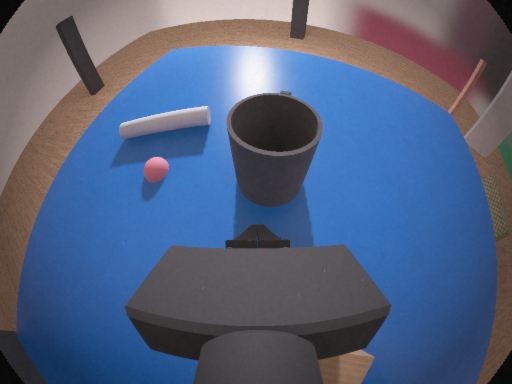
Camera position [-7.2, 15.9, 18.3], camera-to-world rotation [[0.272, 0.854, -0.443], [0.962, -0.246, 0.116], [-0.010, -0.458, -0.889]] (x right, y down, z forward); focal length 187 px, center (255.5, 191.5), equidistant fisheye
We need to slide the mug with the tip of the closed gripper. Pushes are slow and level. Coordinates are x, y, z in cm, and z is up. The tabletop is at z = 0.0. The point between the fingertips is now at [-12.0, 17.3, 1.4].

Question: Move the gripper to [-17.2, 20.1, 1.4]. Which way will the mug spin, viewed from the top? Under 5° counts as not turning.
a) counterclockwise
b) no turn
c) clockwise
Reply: b
